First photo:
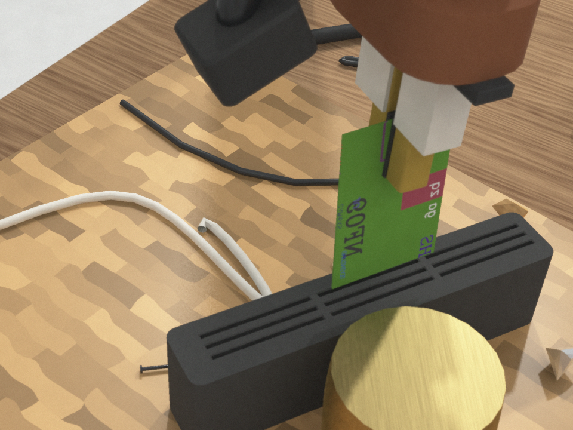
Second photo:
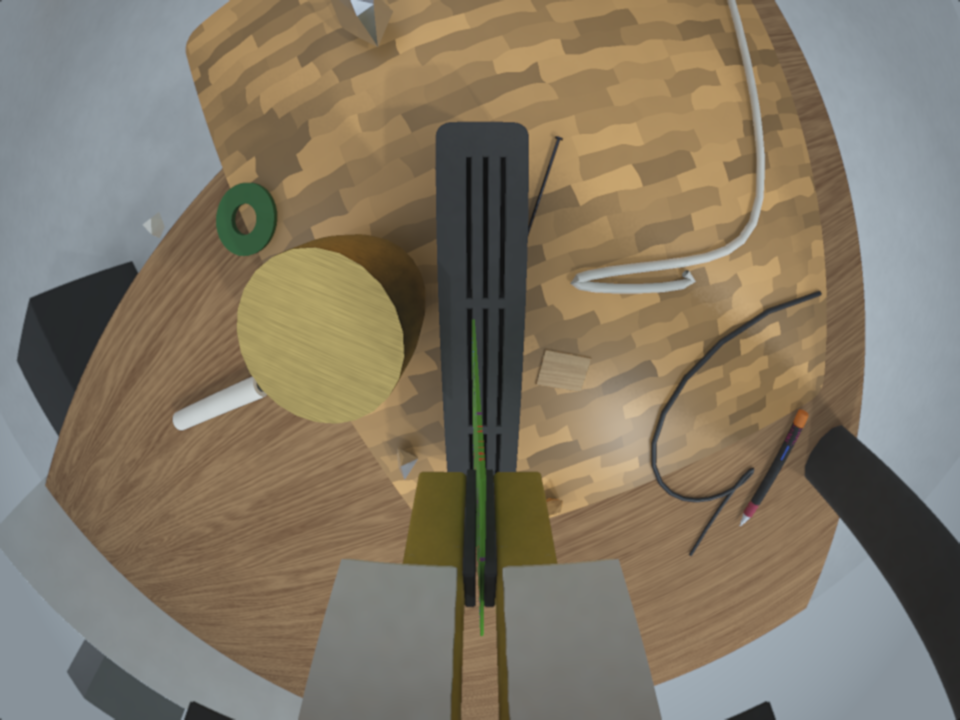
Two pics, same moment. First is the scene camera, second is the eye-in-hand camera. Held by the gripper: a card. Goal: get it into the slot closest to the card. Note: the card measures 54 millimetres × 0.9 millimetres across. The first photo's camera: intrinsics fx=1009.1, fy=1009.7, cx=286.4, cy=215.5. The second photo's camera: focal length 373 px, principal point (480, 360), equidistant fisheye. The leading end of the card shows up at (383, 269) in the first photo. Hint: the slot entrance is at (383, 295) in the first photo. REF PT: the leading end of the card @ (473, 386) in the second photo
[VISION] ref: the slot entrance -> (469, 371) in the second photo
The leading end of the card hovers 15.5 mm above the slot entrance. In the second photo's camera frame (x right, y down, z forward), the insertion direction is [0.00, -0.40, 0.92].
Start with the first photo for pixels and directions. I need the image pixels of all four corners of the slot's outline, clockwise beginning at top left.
(331, 312), (431, 276), (433, 279), (333, 315)

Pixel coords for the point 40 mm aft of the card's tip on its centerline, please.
(391, 203)

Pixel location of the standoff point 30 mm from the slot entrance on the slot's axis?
(391, 249)

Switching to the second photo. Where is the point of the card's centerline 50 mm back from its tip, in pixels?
(477, 469)

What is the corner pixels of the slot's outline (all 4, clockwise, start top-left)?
(466, 309), (471, 309), (472, 425), (468, 425)

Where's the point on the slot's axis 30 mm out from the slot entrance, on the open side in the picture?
(467, 407)

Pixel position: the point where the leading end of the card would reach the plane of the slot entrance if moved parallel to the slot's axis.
(474, 370)

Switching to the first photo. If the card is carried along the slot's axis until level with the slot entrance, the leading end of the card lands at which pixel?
(379, 293)

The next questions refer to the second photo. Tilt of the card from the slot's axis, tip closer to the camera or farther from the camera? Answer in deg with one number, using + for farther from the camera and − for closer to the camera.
1.2

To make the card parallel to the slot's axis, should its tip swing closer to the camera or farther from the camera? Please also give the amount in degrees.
Closer, 1.2°

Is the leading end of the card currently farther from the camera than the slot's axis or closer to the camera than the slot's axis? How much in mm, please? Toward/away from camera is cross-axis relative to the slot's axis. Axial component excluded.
Closer, 0.9 mm

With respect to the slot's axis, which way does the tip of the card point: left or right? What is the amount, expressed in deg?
Left, 1.8°

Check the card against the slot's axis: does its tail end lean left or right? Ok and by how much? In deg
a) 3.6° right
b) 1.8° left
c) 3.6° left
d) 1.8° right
d

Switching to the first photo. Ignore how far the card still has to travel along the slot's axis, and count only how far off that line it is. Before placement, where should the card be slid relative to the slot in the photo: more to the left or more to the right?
It should be slid more to the right.

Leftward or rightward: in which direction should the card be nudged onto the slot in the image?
Rightward
